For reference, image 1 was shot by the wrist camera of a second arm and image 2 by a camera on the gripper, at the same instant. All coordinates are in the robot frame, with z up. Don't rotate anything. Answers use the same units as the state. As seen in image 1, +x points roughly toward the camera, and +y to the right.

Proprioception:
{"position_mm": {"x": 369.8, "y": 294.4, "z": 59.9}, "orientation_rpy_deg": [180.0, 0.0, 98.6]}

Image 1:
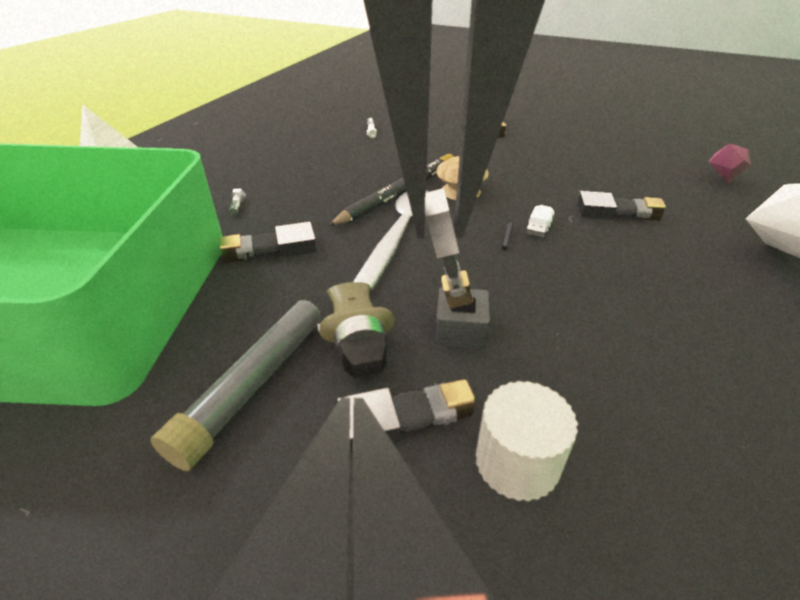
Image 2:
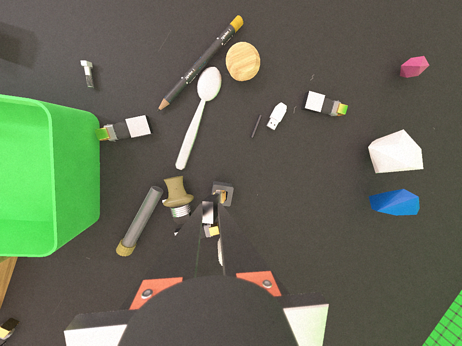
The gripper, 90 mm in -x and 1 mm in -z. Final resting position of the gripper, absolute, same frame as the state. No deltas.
{"x": 279.8, "y": 294.4, "z": 58.9}
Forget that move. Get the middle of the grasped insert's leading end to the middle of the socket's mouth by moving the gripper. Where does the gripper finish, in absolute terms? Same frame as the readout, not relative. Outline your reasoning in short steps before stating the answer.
Now at {"x": 369.8, "y": 294.4, "z": 59.9}
Move by {"x": 1.6, "y": 2.1, "z": -2.2}
x: 369.8 + 1.6 = 371.4
y: 294.4 + 2.1 = 296.5
z: 59.9 - 2.2 = 57.7
So: {"x": 371.4, "y": 296.5, "z": 57.7}
